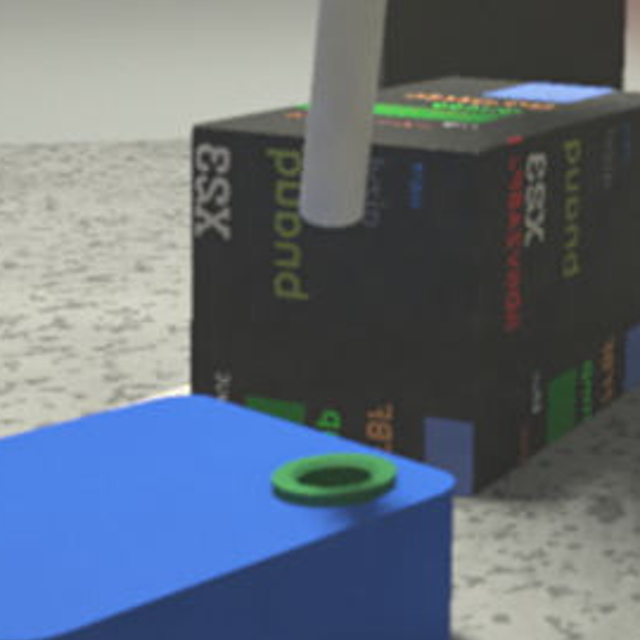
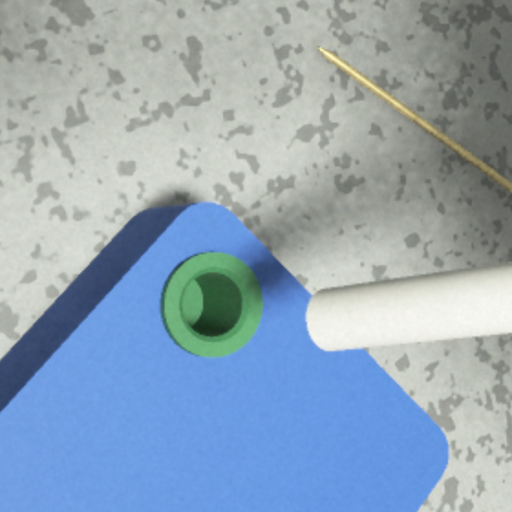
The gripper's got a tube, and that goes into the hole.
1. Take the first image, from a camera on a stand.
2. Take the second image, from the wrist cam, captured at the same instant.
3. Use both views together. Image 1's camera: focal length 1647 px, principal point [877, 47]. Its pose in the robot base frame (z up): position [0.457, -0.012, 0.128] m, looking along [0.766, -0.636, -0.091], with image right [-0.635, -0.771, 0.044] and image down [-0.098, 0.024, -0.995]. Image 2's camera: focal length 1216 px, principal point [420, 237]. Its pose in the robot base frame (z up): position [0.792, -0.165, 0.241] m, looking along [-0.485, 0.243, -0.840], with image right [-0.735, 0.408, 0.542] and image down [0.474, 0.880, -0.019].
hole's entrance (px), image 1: [334, 472]
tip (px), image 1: [331, 210]
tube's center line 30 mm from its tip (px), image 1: [348, 45]
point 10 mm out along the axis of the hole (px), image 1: [335, 413]
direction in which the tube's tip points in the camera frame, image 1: [-0.22, 0.90, 0.38]
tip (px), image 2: [328, 319]
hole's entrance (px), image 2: [214, 304]
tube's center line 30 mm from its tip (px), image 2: [484, 300]
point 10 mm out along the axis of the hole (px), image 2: [237, 306]
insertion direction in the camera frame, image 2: [-0.54, 0.02, 0.84]
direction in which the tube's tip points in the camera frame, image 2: [-0.78, 0.13, 0.61]
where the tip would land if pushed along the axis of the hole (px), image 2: [215, 310]
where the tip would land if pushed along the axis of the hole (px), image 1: [327, 473]

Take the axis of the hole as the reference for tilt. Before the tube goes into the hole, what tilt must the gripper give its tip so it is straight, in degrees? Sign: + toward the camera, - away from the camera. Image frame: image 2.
-19°

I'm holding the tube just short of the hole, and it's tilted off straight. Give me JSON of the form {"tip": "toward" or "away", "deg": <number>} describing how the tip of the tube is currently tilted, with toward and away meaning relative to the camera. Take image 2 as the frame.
{"tip": "toward", "deg": 19}

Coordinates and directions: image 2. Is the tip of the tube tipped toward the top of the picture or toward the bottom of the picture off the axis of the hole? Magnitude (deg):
down, 8 deg

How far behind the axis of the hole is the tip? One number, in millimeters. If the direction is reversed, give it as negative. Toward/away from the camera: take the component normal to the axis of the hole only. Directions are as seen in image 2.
0.2

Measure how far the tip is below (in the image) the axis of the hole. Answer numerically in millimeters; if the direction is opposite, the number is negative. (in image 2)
1.1

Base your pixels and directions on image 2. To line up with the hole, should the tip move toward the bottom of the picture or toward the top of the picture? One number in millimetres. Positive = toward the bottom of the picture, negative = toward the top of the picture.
-1.1
